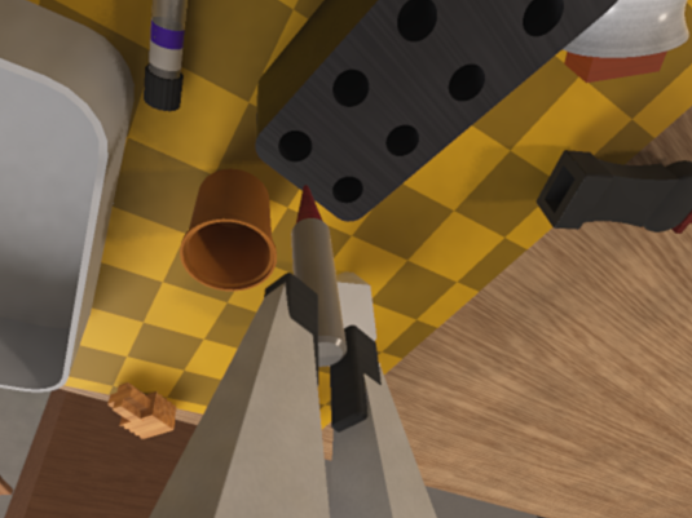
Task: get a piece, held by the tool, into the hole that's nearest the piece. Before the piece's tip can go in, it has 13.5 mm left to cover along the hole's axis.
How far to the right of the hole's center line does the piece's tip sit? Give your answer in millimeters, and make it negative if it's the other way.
2.1
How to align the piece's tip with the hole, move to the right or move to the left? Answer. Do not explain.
Left
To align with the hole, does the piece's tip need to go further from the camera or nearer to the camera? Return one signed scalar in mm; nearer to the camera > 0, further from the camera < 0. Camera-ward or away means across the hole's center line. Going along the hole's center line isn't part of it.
6.6
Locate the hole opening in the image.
[295, 146]
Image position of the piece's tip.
[305, 187]
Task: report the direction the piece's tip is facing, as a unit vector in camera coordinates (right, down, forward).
[-0.08, -0.73, 0.68]
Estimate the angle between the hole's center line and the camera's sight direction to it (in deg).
28°
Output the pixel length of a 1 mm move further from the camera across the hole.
2.9
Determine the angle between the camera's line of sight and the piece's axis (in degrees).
33°
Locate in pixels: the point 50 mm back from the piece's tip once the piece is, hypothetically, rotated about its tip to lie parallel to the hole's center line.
[317, 305]
